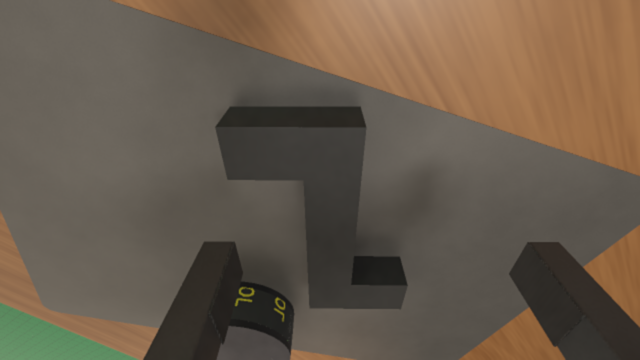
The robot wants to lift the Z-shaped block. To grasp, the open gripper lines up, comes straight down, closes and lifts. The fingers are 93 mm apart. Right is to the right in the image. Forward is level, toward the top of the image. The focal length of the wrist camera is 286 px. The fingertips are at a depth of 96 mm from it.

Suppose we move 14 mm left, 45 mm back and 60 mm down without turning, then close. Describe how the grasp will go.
It's held firmly, and lifts cleanly.

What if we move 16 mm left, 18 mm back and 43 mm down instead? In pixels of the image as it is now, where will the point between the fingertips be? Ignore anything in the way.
(327, 211)

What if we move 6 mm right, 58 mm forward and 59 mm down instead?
(386, 37)

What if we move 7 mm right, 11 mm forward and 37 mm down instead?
(384, 169)

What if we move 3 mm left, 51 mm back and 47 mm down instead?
(348, 250)

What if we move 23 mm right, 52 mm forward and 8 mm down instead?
(488, 97)

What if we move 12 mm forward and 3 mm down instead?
(380, 227)

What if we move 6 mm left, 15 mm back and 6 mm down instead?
(355, 271)

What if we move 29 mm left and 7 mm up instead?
(290, 274)
